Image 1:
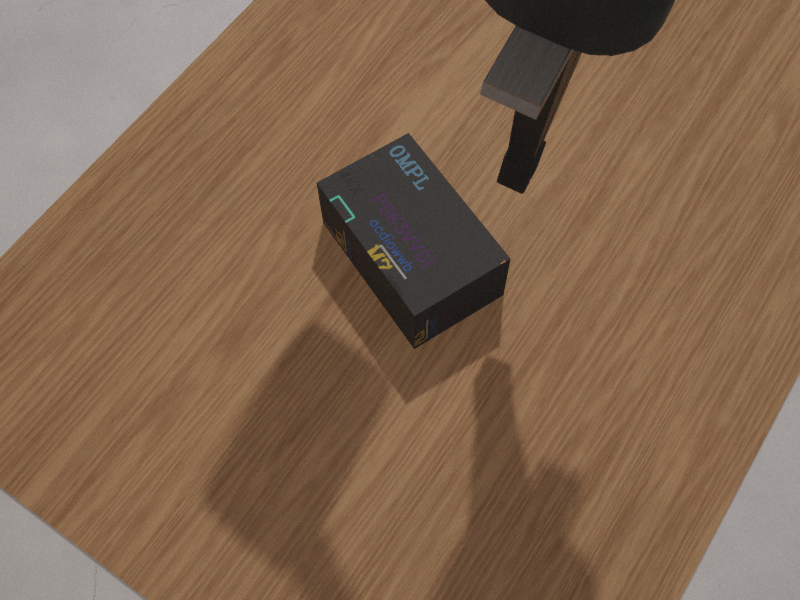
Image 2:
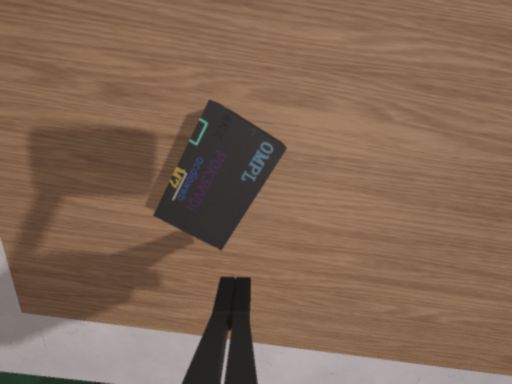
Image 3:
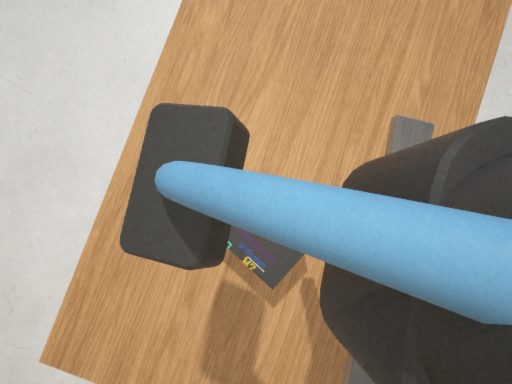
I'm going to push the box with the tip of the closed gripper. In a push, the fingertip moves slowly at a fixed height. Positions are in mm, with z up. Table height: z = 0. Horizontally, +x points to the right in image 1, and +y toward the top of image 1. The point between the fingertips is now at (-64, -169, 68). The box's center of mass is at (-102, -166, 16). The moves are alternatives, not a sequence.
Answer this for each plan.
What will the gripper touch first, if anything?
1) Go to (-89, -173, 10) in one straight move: The box
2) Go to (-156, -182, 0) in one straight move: The box
